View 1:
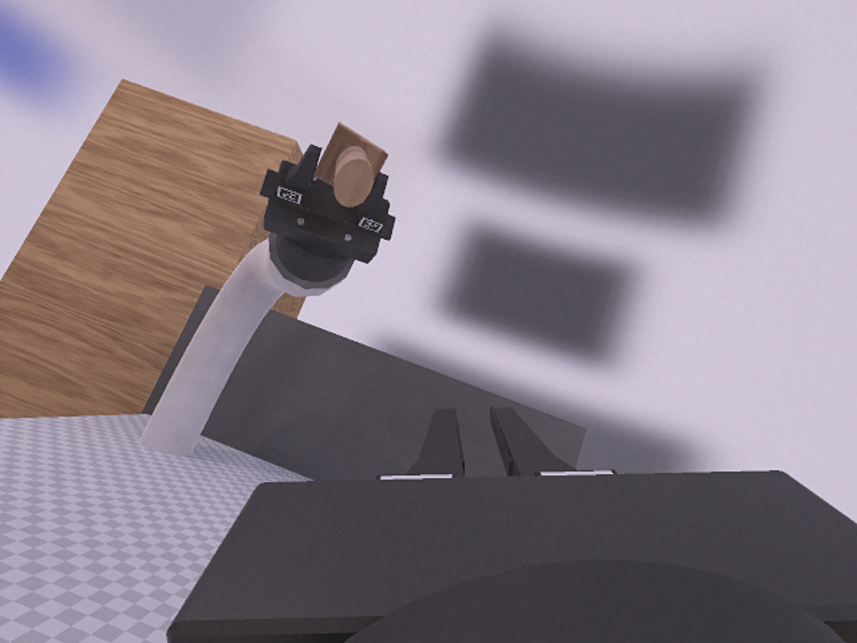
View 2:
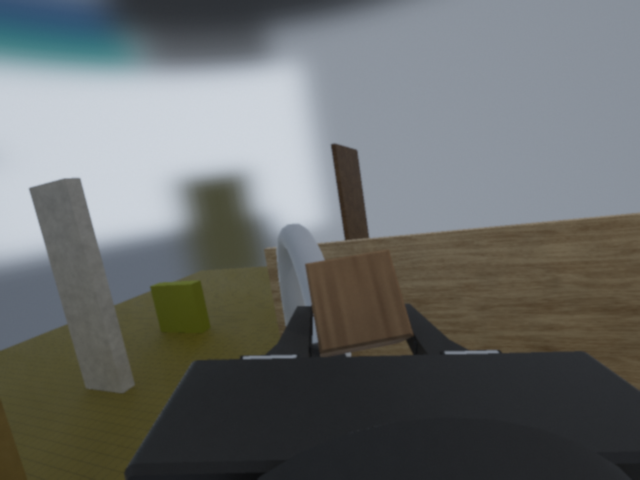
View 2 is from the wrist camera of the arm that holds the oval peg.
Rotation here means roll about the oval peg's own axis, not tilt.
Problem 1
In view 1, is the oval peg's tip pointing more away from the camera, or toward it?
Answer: Toward
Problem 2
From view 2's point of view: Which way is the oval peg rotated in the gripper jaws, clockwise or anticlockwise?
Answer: Anticlockwise
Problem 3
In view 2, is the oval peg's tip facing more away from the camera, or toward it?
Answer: Away
